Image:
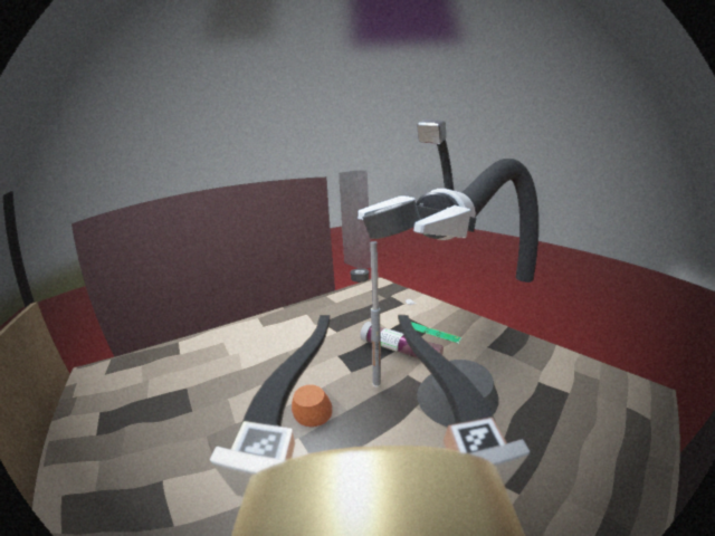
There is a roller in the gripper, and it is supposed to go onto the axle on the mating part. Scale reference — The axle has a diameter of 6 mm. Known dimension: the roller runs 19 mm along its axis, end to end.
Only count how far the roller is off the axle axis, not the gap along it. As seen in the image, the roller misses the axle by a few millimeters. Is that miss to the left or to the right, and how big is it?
To the right, 19 mm
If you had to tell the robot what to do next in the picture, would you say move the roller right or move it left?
I'd say move it left.
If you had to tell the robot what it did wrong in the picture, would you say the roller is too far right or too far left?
I'd say it's too far right.
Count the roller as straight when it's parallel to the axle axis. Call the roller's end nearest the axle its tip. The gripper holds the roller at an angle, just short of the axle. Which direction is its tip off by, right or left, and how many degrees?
Right, 17 degrees
